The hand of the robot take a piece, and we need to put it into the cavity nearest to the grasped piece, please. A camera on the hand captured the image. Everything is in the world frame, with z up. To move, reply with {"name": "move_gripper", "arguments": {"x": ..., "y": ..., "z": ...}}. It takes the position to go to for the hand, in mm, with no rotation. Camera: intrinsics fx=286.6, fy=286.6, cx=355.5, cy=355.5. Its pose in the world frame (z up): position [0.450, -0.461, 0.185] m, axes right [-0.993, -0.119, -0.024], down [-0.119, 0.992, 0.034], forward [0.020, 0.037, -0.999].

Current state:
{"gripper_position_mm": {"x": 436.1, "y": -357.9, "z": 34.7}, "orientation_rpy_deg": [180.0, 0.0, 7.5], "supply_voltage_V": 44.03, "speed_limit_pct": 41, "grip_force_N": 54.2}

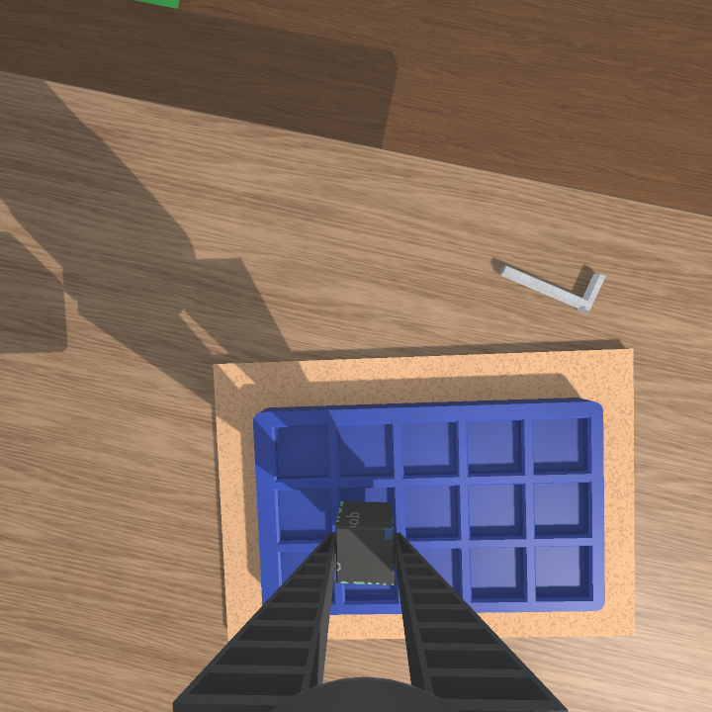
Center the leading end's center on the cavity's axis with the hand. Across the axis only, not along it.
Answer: {"name": "move_gripper", "arguments": {"x": 435.3, "y": -359.4, "z": 34.7}}
